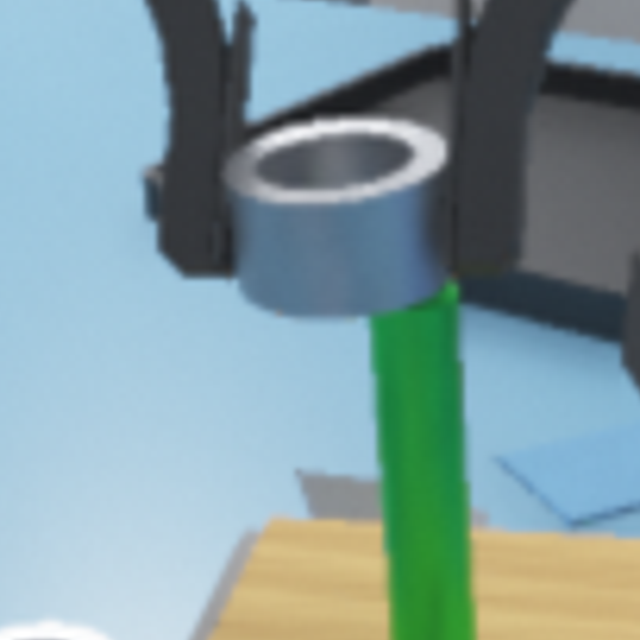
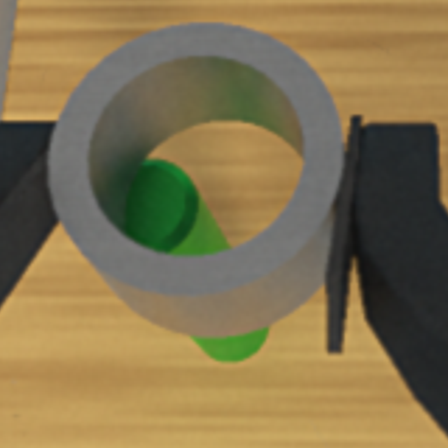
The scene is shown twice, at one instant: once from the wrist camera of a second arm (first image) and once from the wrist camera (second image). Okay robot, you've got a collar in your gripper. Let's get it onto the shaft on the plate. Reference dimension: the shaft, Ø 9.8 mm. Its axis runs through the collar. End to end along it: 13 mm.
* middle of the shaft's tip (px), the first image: (411, 283)
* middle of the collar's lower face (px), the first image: (346, 275)
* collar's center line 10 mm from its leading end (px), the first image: (337, 189)
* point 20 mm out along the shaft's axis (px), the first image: (400, 106)
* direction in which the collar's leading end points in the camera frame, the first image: [0.17, 0.91, 0.38]
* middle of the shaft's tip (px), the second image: (143, 204)
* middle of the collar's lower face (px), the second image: (220, 209)
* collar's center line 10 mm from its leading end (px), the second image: (202, 168)
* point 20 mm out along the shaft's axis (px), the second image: (81, 120)
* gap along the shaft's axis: 0.6 mm
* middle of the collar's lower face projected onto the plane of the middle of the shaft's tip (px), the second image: (221, 211)
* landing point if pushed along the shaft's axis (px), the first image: (346, 280)

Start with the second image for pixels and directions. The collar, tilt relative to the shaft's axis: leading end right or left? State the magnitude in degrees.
1° left

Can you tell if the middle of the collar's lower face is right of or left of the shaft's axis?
right

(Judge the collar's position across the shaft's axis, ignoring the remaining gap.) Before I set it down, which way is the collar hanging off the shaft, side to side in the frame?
Right

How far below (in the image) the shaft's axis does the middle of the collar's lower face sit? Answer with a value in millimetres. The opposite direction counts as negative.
0.8

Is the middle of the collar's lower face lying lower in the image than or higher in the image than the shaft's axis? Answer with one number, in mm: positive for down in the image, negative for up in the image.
0.8

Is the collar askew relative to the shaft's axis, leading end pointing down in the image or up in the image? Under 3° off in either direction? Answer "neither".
neither

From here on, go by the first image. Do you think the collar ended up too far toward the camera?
No

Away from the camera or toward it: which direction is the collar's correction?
Toward the camera.
